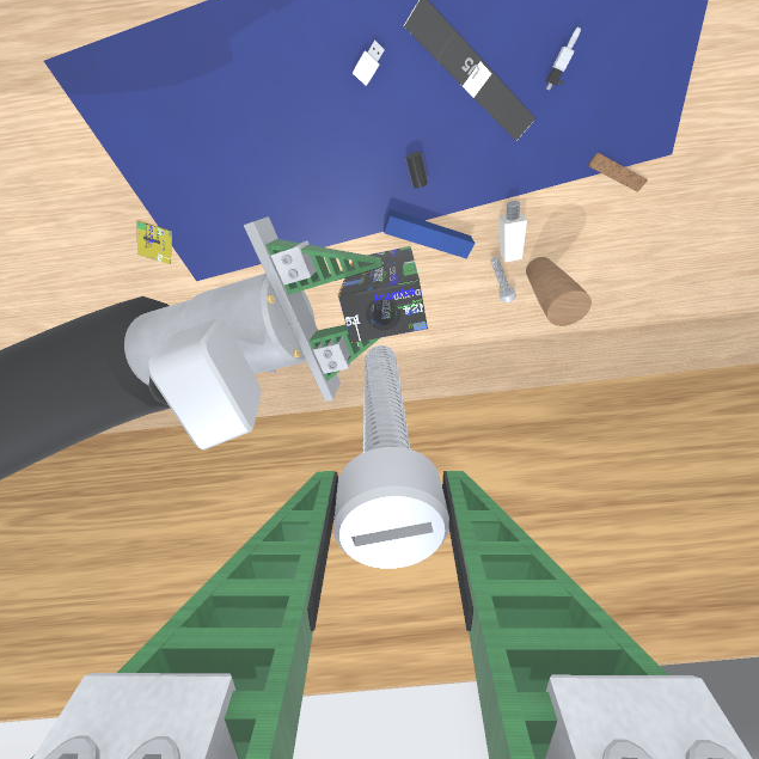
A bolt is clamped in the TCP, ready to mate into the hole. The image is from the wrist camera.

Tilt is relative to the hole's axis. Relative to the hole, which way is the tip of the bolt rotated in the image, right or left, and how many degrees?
Left, 3 degrees

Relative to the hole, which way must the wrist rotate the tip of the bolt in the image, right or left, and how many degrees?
Right, 3 degrees

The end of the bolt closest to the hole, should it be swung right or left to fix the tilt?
It should be swung right.
